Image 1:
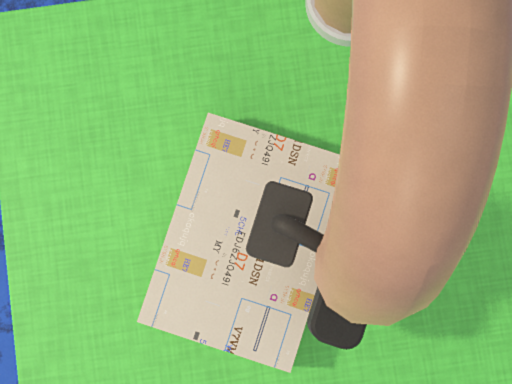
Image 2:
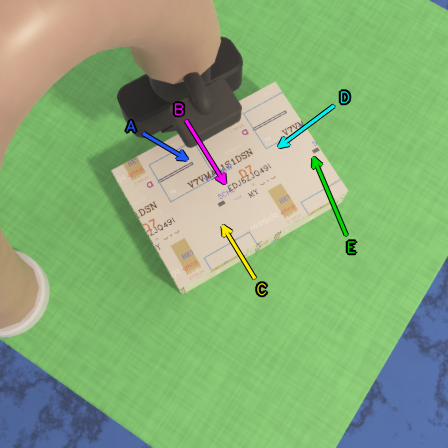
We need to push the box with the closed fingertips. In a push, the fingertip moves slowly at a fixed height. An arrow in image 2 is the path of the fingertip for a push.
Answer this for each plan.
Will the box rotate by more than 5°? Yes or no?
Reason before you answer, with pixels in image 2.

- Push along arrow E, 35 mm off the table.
Center of mass: (229, 186)
Path: (346, 234) to (314, 158)
Looking along the push, its line passes 93 mm right of the center of mass.
Pushing on the right turns it counterclockwise.
Answer: Yes
